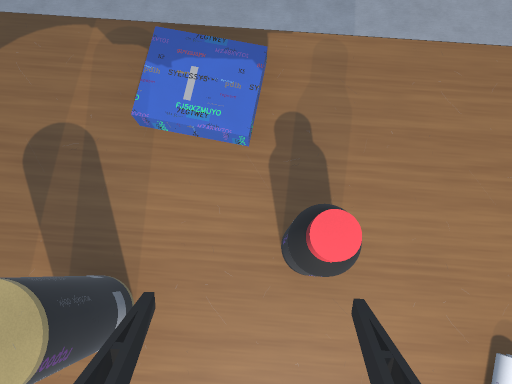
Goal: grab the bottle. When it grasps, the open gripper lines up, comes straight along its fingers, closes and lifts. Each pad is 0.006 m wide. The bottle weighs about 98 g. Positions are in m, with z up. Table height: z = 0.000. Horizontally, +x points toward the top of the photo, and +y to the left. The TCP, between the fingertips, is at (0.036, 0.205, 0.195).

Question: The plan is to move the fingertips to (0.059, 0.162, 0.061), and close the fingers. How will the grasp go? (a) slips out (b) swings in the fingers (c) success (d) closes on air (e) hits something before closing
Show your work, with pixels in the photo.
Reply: Open fingertips: (277, 248) and (367, 251)
Their height above the table: 0.061 m
Way in: clear.
The fingers overlap it by 0.024 m from their tips.
Width at the pads: 0.043 m
Once gripped, the pads press on it about 5° from head-on.
Weight: about 98 g
Center of mass: (318, 242)
The pads can hold that.
Answer: c
